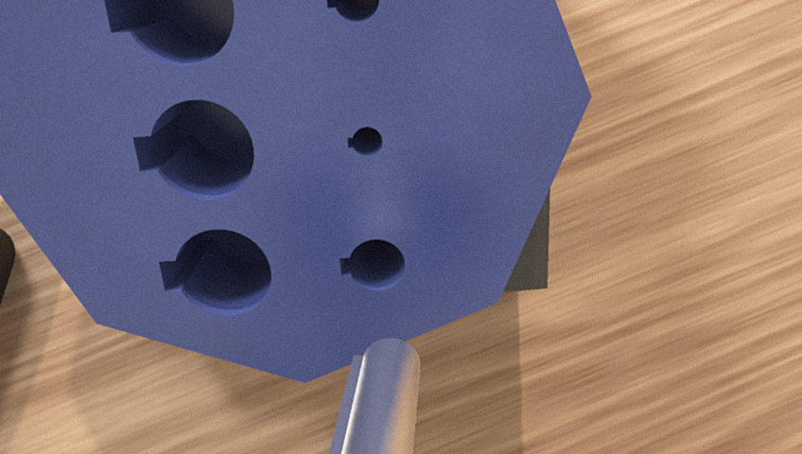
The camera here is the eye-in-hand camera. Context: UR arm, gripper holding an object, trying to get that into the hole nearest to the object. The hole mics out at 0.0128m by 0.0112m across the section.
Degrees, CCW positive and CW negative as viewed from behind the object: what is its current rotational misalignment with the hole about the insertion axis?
-3°

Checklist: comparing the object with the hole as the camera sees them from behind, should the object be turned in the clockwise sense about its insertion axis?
No

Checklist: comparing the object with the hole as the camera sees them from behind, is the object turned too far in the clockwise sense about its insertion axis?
Yes

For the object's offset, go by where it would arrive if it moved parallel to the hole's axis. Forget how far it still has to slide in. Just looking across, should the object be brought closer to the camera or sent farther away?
closer

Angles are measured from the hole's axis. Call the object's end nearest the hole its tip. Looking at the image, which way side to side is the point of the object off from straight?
Right

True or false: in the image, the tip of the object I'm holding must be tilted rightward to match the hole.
False

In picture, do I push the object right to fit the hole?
No
